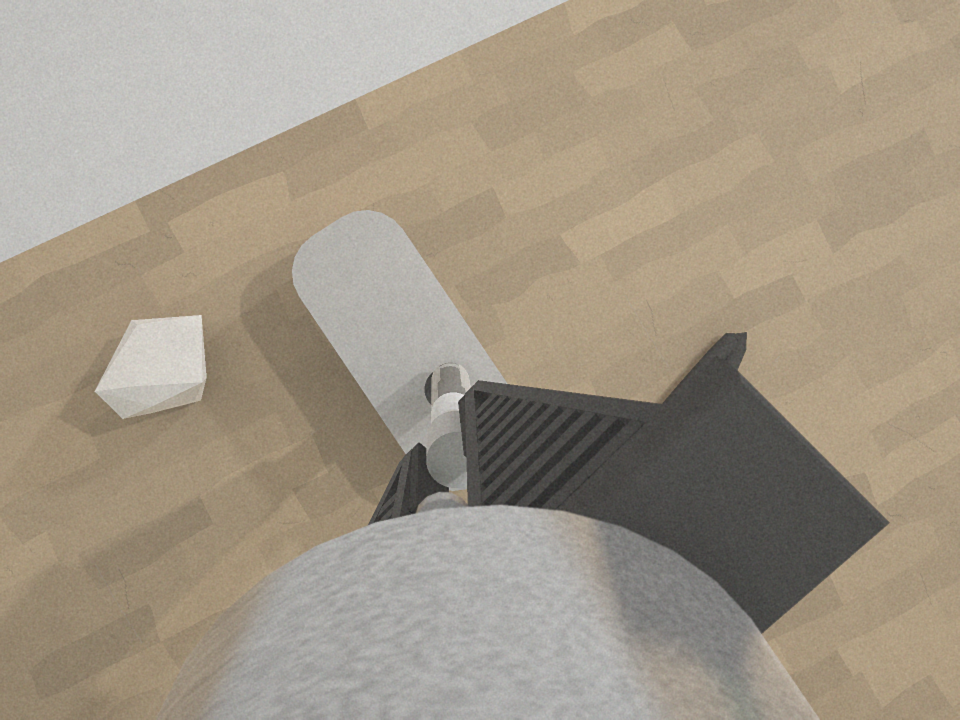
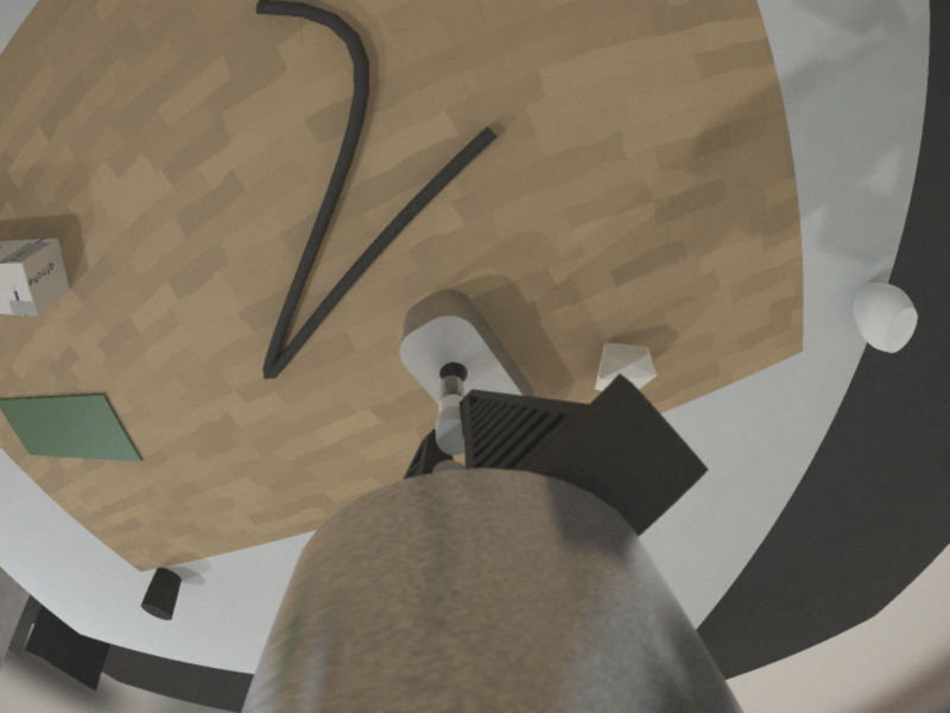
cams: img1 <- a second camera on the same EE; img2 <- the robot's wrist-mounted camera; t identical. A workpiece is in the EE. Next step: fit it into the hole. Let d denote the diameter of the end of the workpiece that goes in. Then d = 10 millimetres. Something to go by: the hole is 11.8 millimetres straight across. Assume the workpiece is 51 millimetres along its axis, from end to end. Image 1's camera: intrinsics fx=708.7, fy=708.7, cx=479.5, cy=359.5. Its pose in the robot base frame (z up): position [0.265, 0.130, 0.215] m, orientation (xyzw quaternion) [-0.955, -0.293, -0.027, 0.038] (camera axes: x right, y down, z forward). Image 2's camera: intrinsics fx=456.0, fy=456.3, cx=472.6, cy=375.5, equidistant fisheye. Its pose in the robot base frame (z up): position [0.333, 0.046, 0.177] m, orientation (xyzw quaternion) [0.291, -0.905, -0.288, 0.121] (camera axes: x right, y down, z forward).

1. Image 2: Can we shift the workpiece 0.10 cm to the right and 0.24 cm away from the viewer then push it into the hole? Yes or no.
No. That move goes the wrong way. Swing the workpiece's rear end 19.7° away from the viewer, pivoting on its leading end. Shift the workpiece 0.10 cm to the right and 0.24 cm toward the viewer. Then slide it straight in.
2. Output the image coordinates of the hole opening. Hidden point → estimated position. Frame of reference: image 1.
(446,389)
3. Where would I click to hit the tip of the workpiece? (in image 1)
(450,379)
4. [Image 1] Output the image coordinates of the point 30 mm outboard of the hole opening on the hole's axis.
(449,387)
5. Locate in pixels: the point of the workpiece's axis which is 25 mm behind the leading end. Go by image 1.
(453,413)
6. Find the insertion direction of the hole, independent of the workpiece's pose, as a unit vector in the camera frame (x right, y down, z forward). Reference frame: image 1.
[-0.07, 0.06, 1.00]
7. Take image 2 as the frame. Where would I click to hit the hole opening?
(453,373)
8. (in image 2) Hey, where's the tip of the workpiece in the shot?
(451,386)
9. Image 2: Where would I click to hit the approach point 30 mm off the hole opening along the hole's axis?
(455,422)
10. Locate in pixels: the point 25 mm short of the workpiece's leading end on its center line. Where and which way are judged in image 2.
(453,407)
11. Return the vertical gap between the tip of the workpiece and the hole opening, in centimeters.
0.55 cm
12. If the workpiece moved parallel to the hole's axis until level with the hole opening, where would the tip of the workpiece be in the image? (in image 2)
(451,378)
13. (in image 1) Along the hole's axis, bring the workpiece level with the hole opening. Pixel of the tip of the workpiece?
(449,380)
